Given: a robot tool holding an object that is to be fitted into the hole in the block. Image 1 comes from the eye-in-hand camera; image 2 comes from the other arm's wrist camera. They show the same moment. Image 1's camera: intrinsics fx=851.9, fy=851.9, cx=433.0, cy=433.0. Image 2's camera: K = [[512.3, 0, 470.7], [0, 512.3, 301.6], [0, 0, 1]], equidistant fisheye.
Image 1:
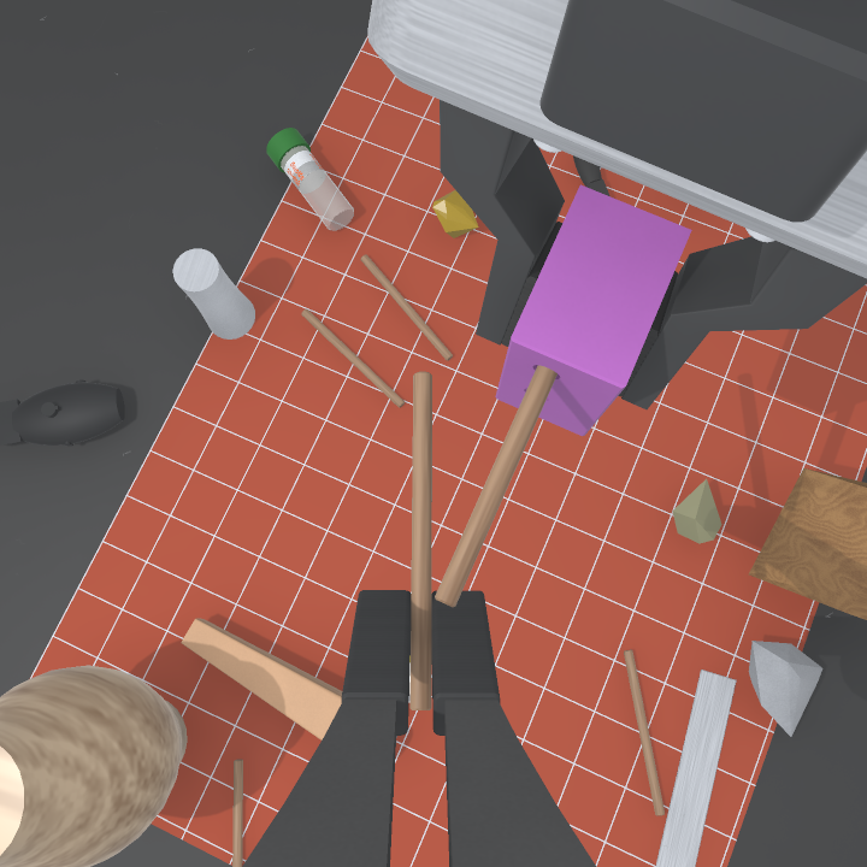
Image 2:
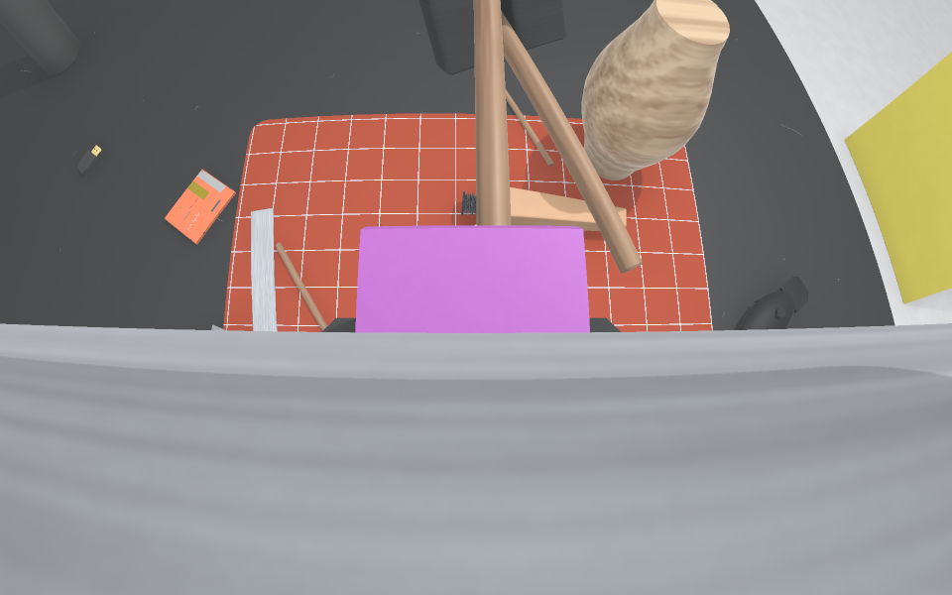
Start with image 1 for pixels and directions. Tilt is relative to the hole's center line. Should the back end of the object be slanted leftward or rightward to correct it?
It should be slanted leftward.

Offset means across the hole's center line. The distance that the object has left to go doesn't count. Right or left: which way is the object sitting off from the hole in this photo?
left

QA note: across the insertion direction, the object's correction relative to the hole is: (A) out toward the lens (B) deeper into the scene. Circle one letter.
A

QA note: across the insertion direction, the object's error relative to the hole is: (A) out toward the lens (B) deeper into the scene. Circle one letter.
B

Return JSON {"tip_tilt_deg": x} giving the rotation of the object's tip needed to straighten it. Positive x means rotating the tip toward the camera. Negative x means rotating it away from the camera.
{"tip_tilt_deg": 8}
